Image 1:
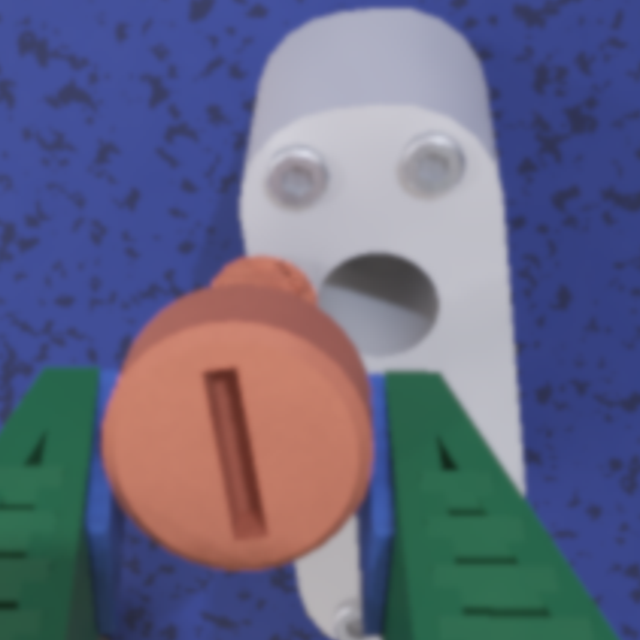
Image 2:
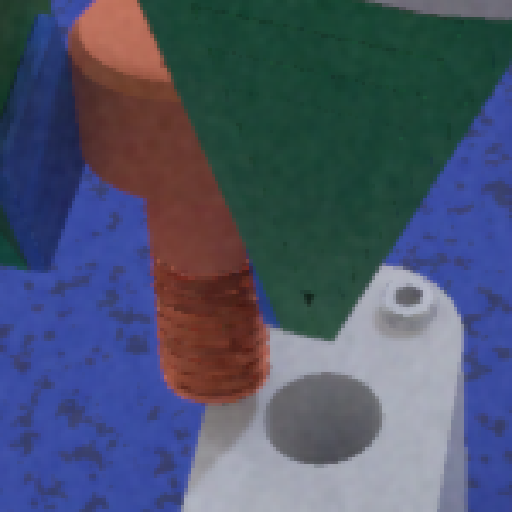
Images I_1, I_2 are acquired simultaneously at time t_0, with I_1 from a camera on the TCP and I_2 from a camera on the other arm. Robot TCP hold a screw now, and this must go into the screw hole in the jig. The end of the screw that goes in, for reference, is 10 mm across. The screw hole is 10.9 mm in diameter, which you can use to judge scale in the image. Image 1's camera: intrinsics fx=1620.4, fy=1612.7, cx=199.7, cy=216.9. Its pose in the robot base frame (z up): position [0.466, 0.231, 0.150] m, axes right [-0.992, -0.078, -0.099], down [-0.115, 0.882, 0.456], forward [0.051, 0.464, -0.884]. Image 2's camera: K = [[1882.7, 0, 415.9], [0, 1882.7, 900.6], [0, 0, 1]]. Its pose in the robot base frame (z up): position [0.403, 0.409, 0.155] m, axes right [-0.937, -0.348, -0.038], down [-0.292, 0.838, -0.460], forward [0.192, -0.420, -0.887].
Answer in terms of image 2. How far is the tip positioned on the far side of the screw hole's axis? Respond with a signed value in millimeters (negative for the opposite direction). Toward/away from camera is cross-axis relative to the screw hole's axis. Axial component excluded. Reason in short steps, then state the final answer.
Image 2: tip at (216, 373), screw hole at (323, 418)
Image 1: tip at (262, 306), screw hole at (377, 305)
Let g be the gap along the axis, d the offset away from image 2's camera, and s the offset to the right in image 2
s ≈ -9.0 mm
In image 2 it looks 5.0 mm out along the axis: 0.67 g + 0.74 d + 0.03 s = 5.0
In image 1 it looks 0.1 mm out along the axis: 0.5 g - 0.8 d - 0.32 s = 0.1
Solving: g = 2.4 mm, d = 5.0 mm
Final answer: 5.0
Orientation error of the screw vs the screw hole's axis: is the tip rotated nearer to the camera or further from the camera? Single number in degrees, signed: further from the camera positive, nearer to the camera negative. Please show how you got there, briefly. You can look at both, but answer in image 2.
Tip at (216, 373)
20 mm back along its center line: (200, 169)
If it were straight, that would be at (183, 199)
The difference has a component of 30.9 px further from the camera
At about 8.64 px/mm, that's 30.9 / 8.64 = 3.6 mm
Its rear end leans asin(3.6 / 20) = 10° that way, so its tip points nearer to the camera
Final answer: -10
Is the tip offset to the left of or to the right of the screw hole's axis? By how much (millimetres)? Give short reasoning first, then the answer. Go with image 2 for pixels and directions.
Tip at (216, 373), screw hole at (323, 418)
Gap along the axis ≈ 2.4 mm
Pushed straight in, it lands at (219, 391)
Its miss has a component of 98.2 px to the left
Scale that way ≈ 10.96 px/mm
Offset = 98.2 / 10.96 = 9.0 mm
Final answer: left, 9.0 mm
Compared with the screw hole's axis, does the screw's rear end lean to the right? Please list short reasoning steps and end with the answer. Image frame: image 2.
Tip at (216, 373)
20 mm back along its center line: (200, 169)
If it were straight, that would be at (183, 199)
The difference has a component of 20.5 px to the right
At about 12.24 px/mm, that's 20.5 / 12.24 = 1.7 mm
Its rear end leans asin(1.7 / 20) = 5° that way, so its tip points to the left
Final answer: yes
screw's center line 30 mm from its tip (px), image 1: (237, 443)
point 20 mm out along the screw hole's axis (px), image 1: (377, 433)
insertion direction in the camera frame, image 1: [0.10, -0.46, 0.88]
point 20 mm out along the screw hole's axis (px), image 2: (303, 249)
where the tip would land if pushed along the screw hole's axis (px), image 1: (264, 292)
